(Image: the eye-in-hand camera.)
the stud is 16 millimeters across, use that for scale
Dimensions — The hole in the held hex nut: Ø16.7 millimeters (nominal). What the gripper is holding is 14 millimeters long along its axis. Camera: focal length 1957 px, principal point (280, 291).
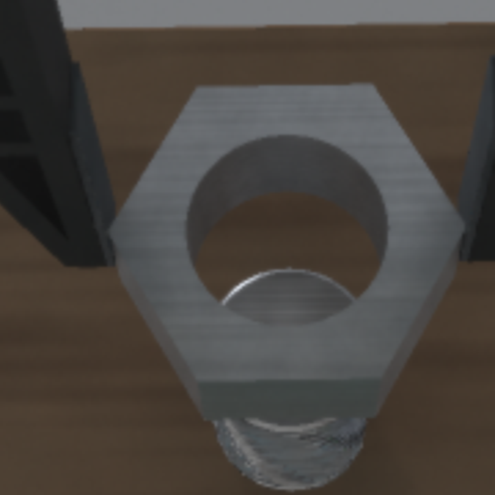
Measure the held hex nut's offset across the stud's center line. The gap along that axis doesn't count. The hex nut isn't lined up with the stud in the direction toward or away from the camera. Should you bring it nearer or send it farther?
Nearer
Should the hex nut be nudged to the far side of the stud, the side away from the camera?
No
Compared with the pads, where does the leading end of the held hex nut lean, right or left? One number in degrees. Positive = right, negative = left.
0
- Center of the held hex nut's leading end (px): (287, 279)
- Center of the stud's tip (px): (289, 348)
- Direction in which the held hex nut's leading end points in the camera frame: [0.01, 0.30, 0.95]
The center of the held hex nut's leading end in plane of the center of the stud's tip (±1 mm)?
No
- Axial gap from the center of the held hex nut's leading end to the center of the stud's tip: 4.1 mm
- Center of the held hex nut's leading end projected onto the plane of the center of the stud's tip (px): (287, 293)
